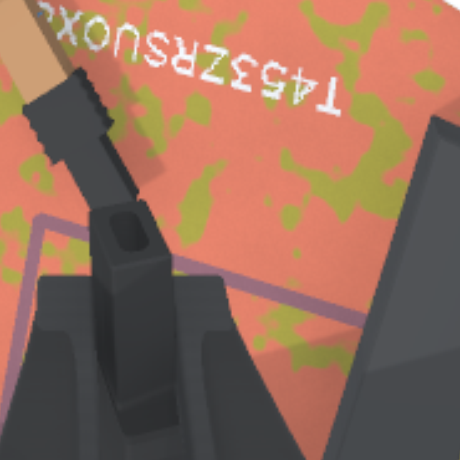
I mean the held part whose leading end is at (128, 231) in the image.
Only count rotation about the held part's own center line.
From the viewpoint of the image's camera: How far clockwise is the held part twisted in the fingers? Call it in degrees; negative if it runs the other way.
-13
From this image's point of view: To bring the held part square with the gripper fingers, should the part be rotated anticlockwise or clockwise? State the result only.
clockwise
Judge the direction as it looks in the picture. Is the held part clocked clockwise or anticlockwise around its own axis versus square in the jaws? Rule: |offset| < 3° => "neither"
anticlockwise
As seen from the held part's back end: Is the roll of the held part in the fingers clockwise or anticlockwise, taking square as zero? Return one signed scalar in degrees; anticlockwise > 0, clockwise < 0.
-13
